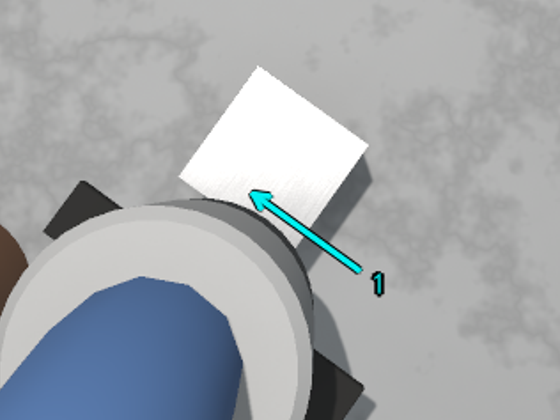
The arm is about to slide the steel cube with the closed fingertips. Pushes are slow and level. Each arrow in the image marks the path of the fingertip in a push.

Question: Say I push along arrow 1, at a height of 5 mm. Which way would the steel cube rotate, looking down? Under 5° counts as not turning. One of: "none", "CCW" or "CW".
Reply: CW
